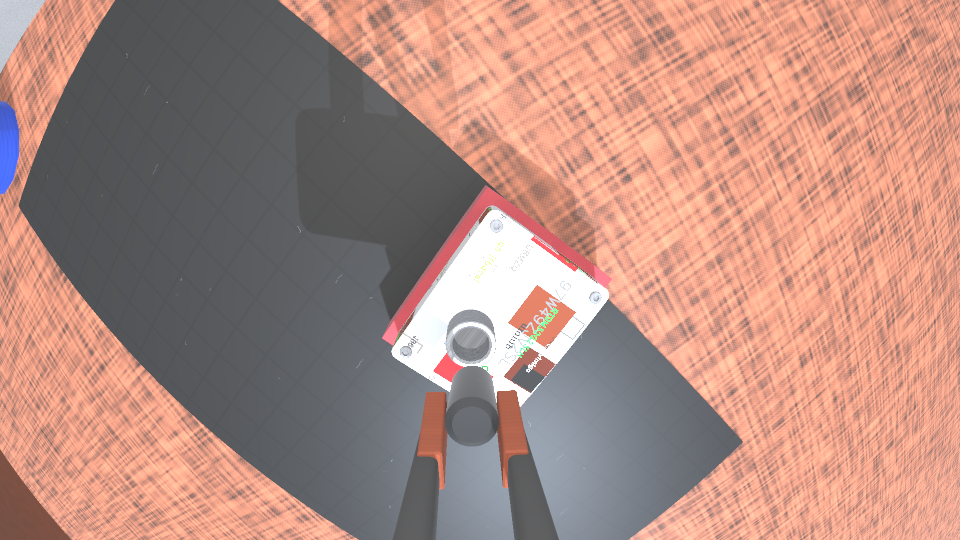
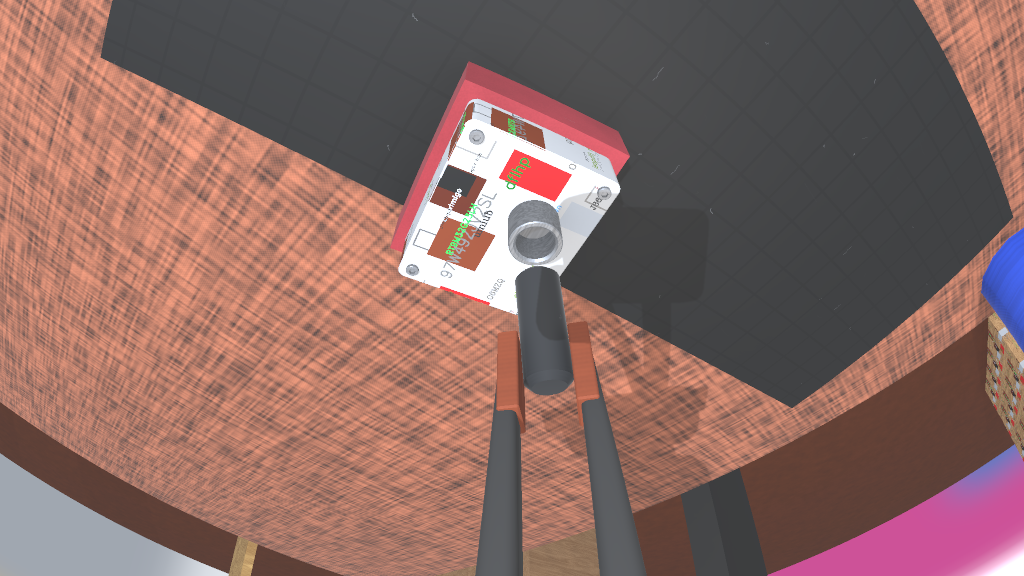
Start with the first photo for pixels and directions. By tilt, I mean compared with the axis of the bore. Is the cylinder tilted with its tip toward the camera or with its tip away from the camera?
It's tilted 12° with its tip away from the camera.

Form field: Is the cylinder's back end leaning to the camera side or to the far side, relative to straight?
The back end leans 12° to the camera side.

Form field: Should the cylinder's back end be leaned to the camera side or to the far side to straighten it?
The back end should be leaned 12° to the far side.

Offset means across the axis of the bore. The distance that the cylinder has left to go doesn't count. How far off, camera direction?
5 mm too far from the camera.

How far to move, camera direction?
5 mm toward the camera.
